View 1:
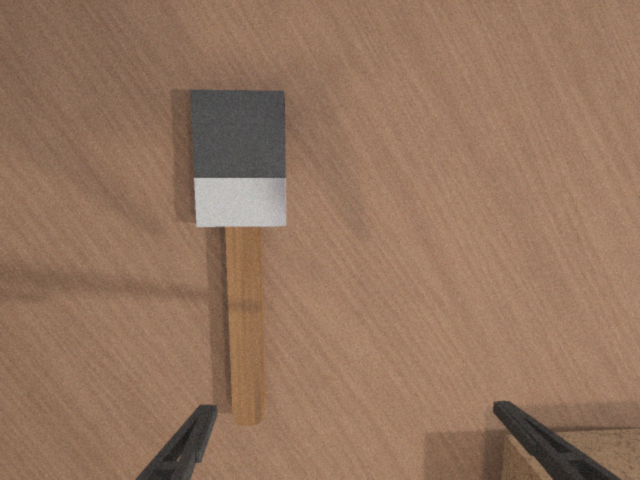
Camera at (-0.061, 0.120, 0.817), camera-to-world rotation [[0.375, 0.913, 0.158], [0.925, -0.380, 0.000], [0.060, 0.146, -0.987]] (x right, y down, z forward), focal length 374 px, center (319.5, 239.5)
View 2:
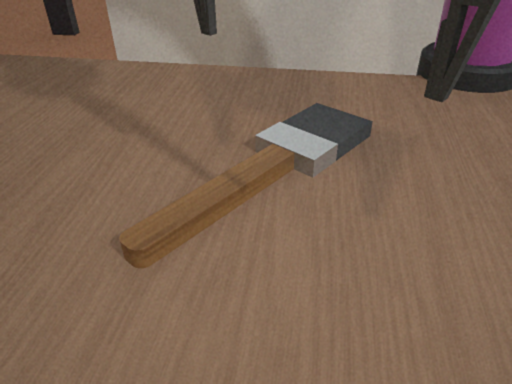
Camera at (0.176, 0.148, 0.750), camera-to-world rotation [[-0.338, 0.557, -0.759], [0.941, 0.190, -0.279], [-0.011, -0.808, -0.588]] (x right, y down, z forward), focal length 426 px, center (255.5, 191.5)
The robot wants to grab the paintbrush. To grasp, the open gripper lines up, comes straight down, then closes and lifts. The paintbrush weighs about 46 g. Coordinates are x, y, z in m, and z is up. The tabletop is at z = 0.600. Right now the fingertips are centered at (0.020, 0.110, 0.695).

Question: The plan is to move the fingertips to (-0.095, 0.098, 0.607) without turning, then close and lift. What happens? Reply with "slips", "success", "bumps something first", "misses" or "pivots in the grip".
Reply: success

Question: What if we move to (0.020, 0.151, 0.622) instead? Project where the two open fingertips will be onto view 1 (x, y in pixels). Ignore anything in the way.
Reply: (316, 301) and (493, 301)

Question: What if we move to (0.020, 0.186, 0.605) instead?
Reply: (369, 269) and (531, 271)
